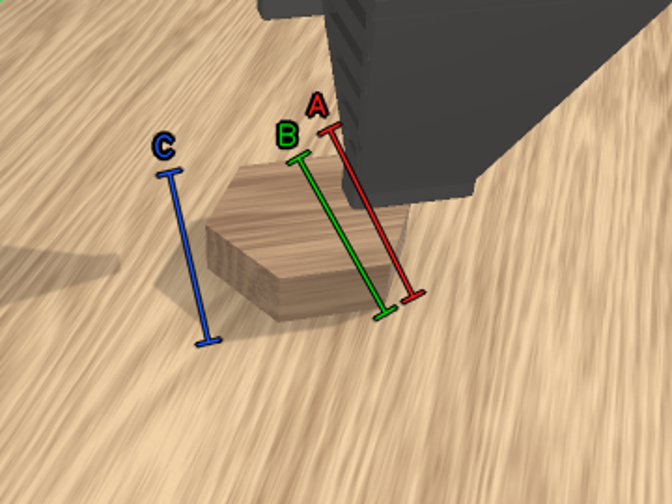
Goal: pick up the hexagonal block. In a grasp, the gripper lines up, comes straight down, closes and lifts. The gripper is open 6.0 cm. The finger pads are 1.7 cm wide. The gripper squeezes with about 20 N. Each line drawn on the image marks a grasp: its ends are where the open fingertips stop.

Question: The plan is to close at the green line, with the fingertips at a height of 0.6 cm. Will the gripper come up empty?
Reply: No
